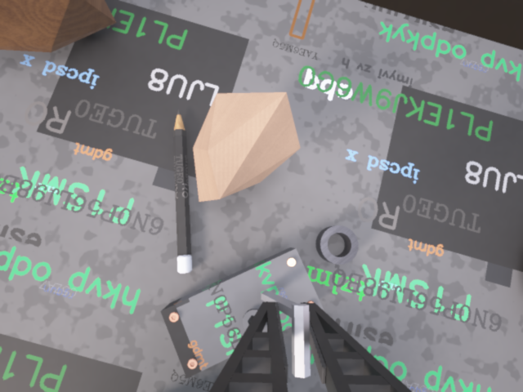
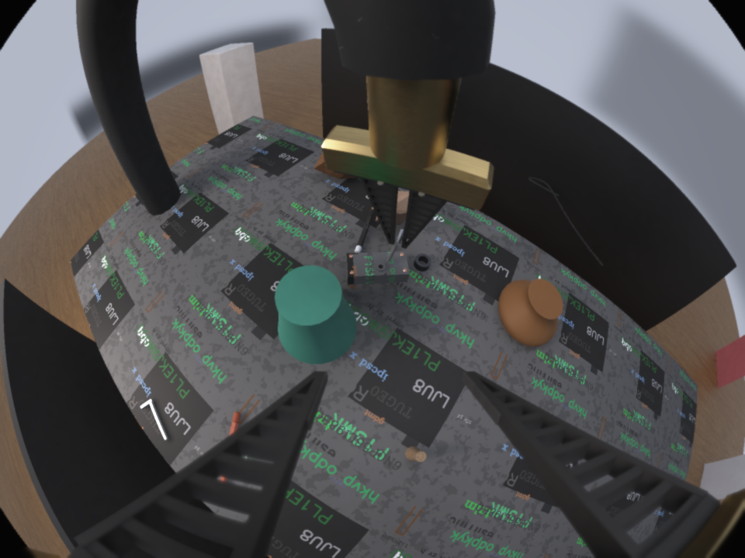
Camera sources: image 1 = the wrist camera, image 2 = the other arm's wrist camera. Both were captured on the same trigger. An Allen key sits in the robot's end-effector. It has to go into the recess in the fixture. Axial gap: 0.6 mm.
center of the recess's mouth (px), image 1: [254, 321]
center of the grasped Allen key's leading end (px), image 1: [265, 296]
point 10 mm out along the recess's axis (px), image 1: [254, 327]
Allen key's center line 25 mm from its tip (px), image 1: [278, 302]
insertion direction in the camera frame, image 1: [-0.06, 0.14, 0.99]
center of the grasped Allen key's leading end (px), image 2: [388, 260]
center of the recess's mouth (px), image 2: [380, 266]
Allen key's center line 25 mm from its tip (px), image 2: [394, 248]
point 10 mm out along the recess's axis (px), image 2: [381, 262]
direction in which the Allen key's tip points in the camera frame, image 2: [-0.24, 0.52, 0.82]
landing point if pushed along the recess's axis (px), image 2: [388, 260]
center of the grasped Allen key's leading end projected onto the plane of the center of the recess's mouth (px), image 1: [265, 295]

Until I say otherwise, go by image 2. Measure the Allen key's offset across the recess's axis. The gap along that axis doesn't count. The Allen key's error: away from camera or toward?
Away from the camera.

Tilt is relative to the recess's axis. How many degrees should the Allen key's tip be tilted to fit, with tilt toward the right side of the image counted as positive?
9.0°

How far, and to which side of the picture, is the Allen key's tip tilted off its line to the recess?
9.0° to the left

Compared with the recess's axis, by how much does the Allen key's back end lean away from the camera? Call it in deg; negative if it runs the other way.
3.1

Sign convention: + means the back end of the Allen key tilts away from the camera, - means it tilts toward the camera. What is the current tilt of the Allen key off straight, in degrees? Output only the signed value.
+3.1

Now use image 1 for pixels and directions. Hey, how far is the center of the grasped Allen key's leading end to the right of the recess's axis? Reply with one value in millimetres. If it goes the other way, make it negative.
6

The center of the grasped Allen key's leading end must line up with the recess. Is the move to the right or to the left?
left
